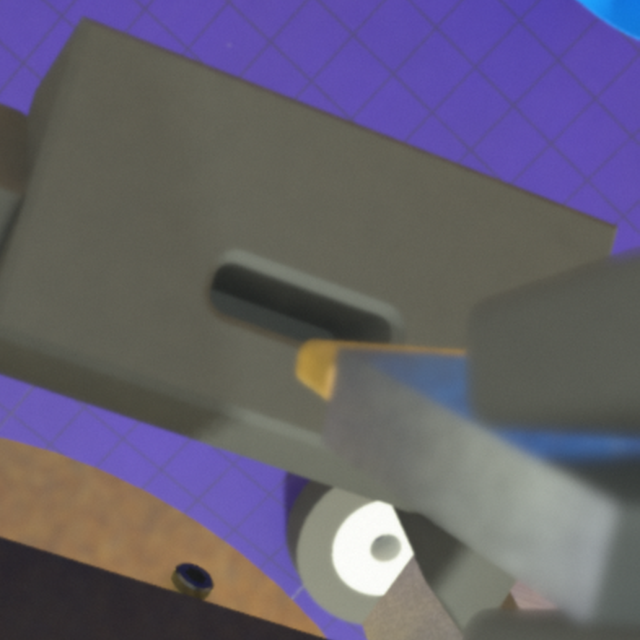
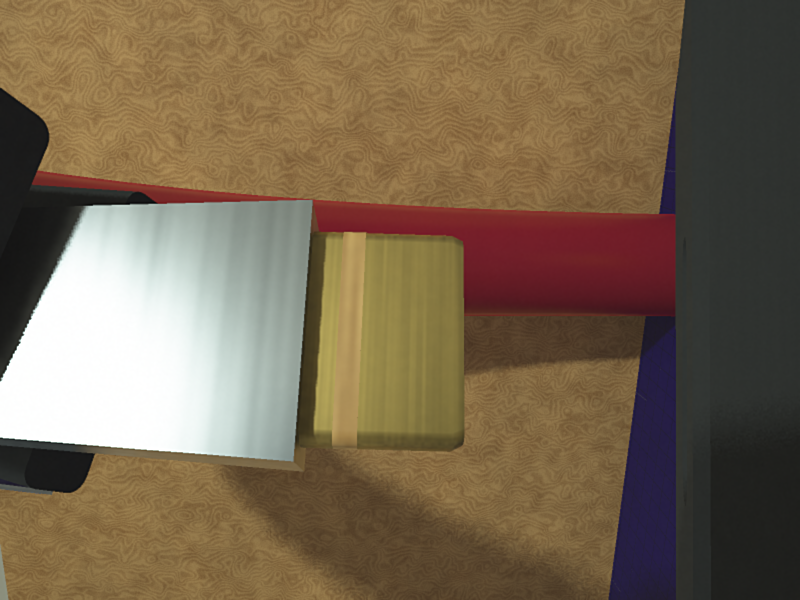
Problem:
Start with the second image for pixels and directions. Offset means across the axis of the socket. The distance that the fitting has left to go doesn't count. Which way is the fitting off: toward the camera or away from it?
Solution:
Toward the camera, 5.0 mm.
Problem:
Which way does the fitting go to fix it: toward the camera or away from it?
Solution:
Away from the camera, 5.0 mm.
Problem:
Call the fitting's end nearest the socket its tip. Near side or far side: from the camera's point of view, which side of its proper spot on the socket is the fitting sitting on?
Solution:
Near side
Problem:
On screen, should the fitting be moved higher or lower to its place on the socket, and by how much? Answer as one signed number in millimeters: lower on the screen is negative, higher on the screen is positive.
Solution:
-1.3 mm
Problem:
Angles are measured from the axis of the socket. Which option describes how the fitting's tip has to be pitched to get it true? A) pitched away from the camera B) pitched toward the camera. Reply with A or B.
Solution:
B
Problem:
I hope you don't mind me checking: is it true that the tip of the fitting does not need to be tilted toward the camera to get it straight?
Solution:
No
